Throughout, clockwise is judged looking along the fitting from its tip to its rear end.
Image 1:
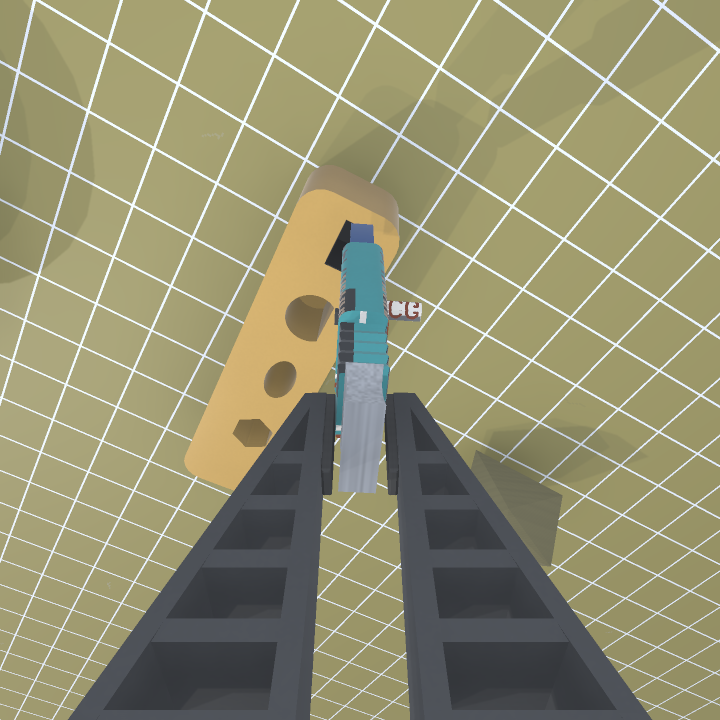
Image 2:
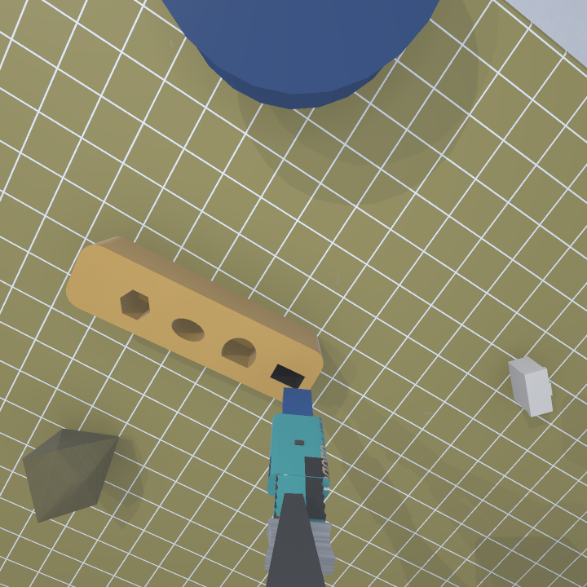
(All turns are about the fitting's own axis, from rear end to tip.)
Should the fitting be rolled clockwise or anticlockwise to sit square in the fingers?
clockwise
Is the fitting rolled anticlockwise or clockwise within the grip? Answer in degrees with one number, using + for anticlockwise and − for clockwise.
4.0
